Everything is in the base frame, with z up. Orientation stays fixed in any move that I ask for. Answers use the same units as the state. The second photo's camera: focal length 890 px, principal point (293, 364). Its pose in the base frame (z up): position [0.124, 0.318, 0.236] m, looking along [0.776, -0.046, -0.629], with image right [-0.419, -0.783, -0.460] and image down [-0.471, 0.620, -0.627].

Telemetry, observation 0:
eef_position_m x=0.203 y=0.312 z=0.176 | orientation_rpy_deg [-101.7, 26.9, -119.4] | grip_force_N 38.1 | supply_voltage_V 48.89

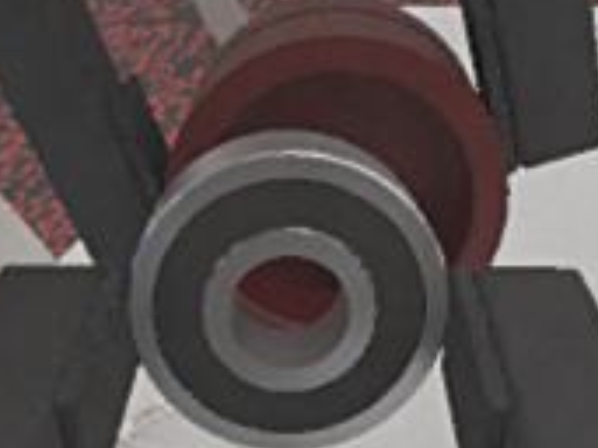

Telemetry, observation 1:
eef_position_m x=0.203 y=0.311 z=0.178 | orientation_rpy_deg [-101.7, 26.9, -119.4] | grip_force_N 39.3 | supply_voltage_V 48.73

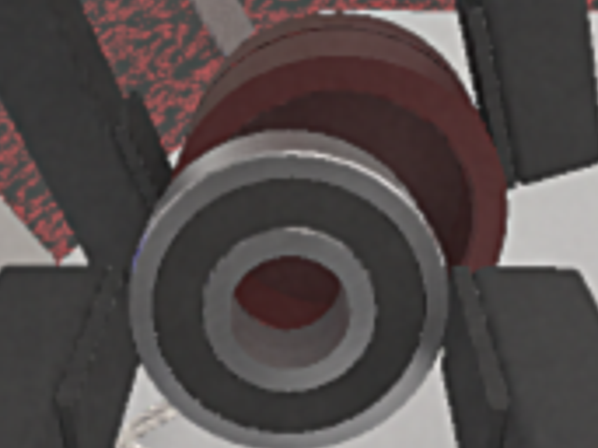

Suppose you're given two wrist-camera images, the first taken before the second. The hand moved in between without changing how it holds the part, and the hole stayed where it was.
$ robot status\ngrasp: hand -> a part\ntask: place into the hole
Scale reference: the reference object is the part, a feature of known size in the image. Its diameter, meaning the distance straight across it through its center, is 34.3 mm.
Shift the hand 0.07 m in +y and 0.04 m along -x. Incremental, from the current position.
x=-0.040 y=0.070 z=0.000
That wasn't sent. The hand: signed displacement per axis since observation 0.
x=0.000 y=-0.001 z=0.002
